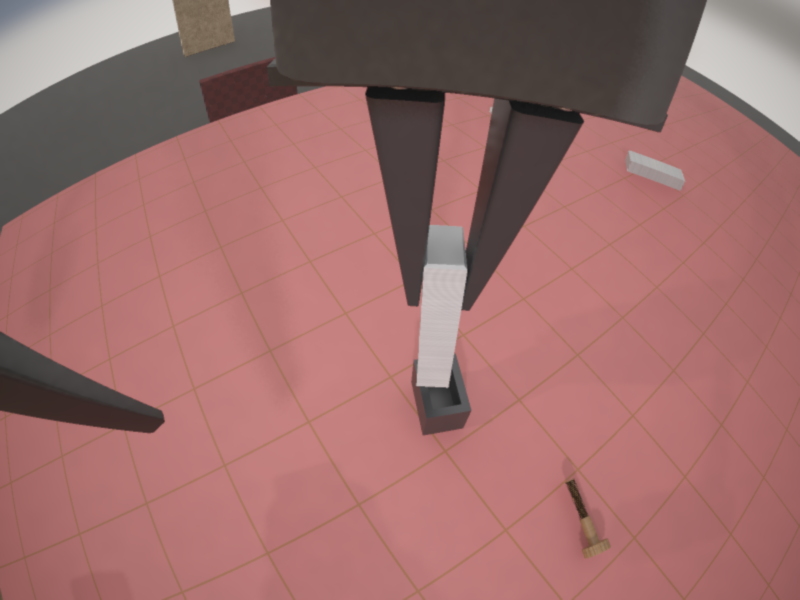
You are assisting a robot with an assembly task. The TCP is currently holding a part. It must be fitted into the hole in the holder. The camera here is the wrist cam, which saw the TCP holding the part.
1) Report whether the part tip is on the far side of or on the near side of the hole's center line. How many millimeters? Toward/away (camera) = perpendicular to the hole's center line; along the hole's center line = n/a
2.4 mm to the near side

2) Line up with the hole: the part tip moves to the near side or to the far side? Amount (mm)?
2.4 mm to the far side

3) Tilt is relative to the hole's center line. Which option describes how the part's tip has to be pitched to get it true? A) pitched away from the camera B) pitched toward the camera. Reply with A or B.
A

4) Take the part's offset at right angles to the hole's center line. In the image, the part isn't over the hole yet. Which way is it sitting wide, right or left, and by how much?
Left, 6.2 mm

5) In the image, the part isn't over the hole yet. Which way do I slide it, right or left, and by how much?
Right, 6.2 mm

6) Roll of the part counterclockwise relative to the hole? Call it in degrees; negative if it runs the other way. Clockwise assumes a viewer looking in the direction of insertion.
-14

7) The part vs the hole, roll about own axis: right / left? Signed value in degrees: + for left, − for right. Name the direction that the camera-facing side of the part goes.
14

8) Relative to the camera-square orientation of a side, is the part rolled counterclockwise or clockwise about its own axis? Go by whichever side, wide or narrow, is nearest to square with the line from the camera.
Counterclockwise

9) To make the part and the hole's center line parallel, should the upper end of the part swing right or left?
Right

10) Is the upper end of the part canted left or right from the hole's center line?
Left

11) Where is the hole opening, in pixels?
(441, 384)

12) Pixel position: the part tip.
(432, 365)

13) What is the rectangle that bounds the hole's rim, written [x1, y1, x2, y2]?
[422, 361, 461, 409]

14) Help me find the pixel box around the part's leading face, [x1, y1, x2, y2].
[418, 346, 445, 386]

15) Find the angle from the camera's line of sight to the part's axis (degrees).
37

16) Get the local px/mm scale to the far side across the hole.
1.8

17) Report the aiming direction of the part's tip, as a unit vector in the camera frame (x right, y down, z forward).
[-0.01, 0.71, 0.70]

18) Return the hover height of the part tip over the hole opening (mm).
21.2

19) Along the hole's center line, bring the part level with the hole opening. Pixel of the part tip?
(428, 386)
